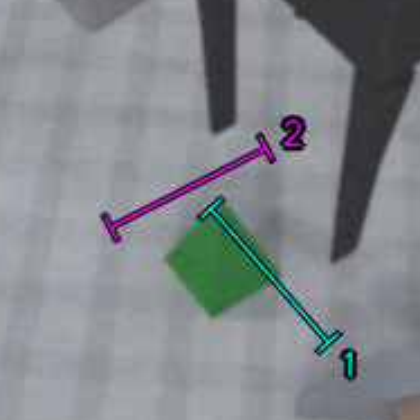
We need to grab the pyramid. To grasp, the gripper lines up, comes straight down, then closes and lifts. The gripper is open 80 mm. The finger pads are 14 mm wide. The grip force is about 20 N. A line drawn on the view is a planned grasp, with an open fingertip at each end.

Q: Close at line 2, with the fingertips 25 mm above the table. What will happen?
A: The fingers miss it, and close on air.
